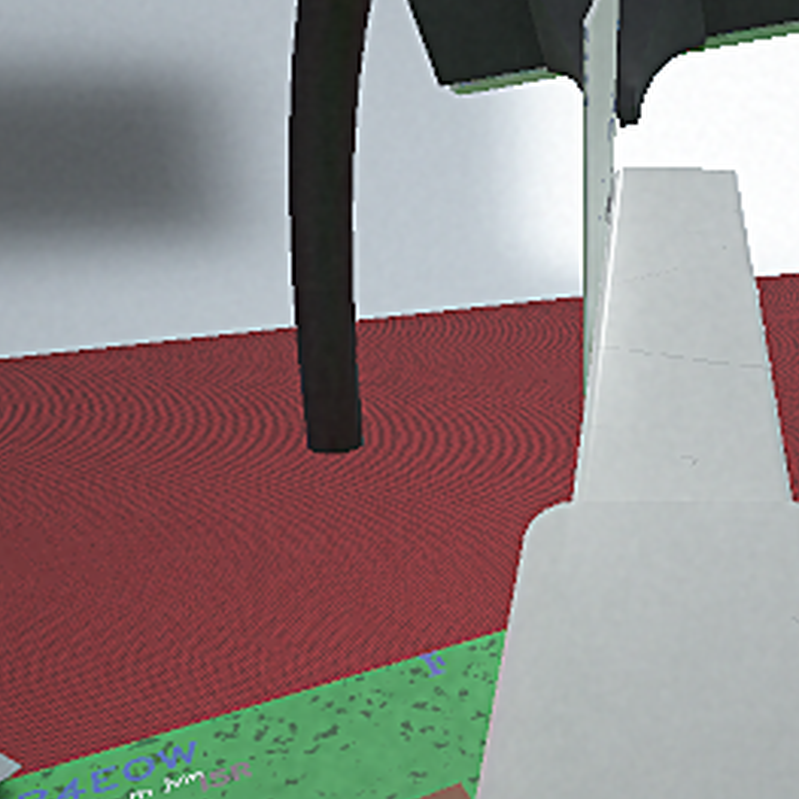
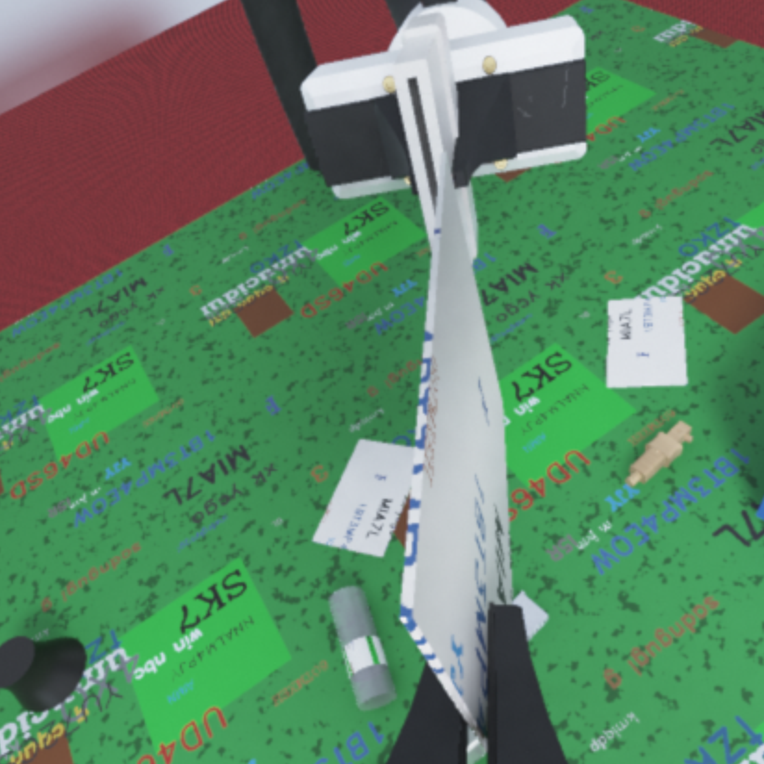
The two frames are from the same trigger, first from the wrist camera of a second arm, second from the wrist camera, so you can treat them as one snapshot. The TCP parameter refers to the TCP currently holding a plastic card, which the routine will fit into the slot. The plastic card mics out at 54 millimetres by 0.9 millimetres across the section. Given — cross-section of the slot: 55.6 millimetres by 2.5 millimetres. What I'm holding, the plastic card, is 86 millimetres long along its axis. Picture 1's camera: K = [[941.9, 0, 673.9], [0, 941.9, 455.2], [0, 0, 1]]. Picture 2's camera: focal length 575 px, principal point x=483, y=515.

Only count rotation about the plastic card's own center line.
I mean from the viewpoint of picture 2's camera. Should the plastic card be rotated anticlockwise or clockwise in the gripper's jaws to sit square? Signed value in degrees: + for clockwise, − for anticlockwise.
13
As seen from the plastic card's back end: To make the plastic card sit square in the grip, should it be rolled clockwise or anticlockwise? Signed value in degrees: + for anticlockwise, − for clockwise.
-13
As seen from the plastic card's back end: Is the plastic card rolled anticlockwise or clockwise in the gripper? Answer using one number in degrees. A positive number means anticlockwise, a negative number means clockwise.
13
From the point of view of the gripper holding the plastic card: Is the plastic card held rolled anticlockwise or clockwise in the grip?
anticlockwise
